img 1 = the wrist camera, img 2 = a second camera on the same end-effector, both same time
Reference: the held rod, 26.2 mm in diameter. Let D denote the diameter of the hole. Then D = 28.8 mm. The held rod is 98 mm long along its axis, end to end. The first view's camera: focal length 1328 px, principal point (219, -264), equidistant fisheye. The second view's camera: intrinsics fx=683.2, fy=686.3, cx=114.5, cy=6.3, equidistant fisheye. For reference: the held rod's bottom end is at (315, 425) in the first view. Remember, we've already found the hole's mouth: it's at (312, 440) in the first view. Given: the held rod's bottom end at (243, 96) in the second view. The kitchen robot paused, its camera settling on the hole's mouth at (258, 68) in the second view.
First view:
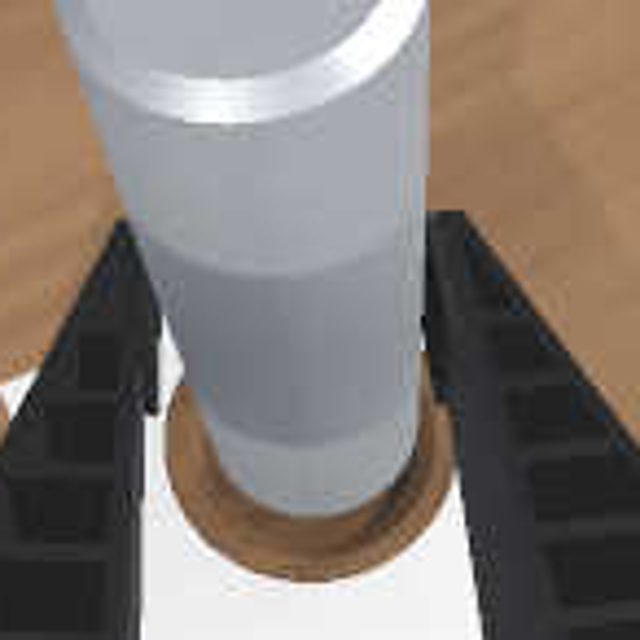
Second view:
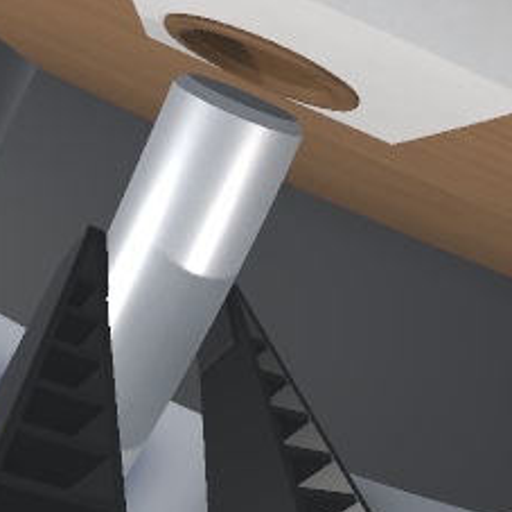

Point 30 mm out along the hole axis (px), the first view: (332, 410)
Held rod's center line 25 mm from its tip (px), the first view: (303, 355)
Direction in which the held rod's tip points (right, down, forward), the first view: [0.11, 0.75, 0.65]
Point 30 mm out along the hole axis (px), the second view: (189, 218)
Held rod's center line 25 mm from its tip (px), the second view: (189, 216)
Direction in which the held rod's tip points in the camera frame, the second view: [0.38, -0.92, -0.06]
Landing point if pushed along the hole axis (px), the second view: (255, 68)
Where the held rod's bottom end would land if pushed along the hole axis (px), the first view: (311, 430)

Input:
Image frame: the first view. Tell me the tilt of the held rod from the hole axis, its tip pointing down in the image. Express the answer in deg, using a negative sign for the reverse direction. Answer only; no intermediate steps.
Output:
+12

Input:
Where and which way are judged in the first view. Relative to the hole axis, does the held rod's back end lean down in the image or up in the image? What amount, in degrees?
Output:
12 degrees up

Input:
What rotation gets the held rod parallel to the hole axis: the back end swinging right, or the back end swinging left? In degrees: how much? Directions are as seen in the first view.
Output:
7 degrees right

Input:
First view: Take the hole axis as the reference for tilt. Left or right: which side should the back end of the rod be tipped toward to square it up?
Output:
Right

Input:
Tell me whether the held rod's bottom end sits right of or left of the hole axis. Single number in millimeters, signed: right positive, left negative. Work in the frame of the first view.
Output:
-0.1

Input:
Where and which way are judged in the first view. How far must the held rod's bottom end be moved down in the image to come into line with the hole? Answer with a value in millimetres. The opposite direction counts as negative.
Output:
+1.3
